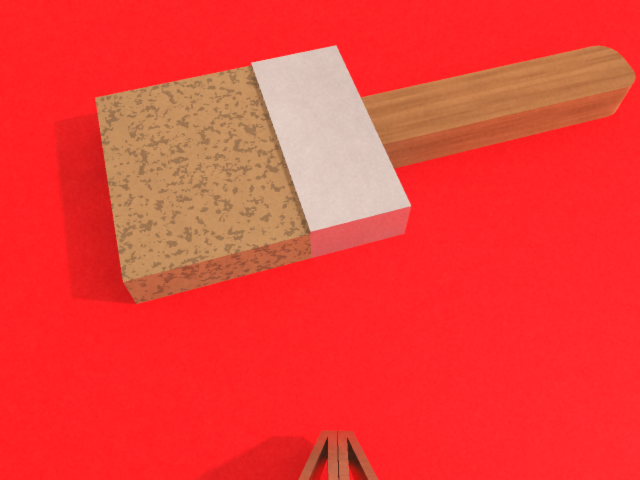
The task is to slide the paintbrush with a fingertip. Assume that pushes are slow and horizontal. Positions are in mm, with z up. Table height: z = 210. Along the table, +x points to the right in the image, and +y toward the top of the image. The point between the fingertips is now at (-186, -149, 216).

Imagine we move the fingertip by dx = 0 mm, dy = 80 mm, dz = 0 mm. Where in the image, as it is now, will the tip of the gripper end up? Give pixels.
(334, 145)

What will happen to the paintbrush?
It slides along with almost no turn.
